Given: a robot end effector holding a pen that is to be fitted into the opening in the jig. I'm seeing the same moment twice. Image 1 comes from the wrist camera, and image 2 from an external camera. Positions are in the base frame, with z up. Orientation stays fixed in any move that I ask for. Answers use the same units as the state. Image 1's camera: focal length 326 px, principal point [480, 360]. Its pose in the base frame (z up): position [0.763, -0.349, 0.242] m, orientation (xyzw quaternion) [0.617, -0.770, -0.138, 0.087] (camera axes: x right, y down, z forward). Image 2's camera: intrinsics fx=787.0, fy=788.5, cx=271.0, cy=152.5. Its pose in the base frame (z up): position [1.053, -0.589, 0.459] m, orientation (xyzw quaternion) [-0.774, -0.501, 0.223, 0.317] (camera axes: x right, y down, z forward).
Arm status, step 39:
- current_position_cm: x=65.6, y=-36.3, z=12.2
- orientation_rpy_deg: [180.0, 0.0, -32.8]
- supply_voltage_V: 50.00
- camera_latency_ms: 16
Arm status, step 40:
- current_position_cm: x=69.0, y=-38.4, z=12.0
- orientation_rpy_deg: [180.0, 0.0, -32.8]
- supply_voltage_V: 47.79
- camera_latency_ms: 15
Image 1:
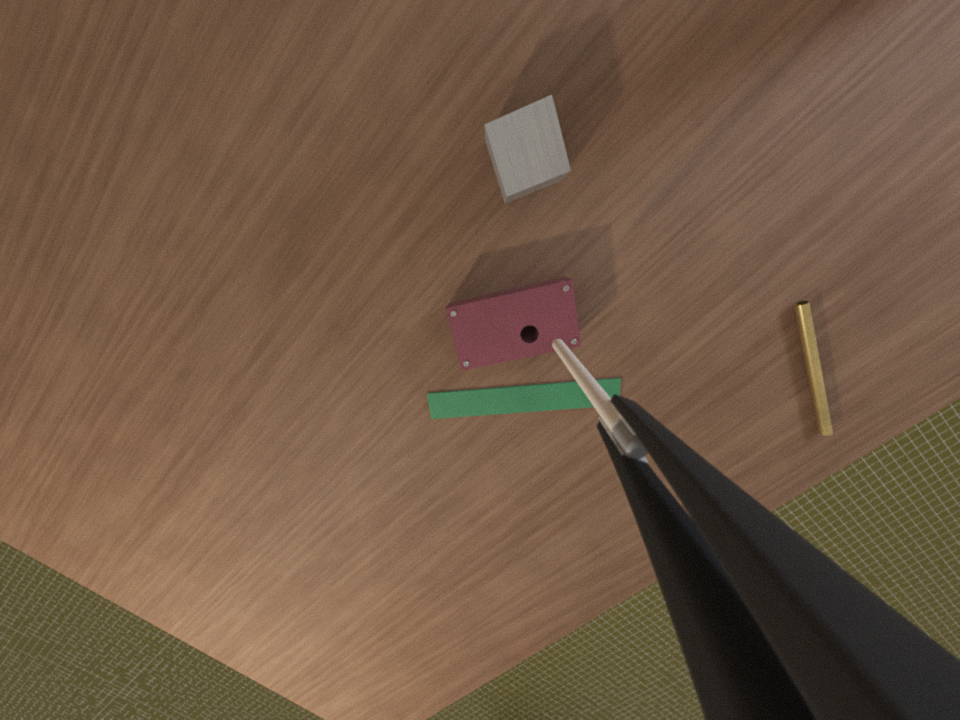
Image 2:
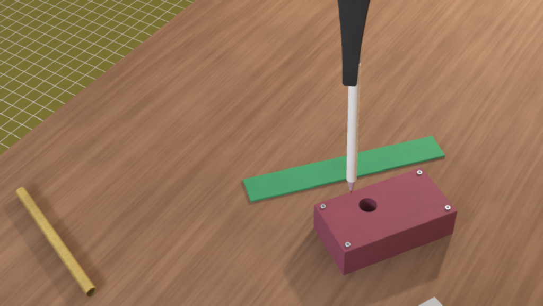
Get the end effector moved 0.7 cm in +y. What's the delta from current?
x=0.0, y=0.7, z=0.0
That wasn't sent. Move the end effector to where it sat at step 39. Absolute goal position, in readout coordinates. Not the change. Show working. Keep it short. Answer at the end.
Now at x=69.0, y=-38.4, z=12.0
Move by x=-3.4, y=2.1, z=0.2
x: 69.0 - 3.4 = 65.6
y: -38.4 + 2.1 = -36.3
z: 12.0 + 0.2 = 12.2
Answer: x=65.6, y=-36.3, z=12.2
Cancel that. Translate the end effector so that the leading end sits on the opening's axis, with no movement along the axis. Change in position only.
x=0.1, y=1.5, z=0.0
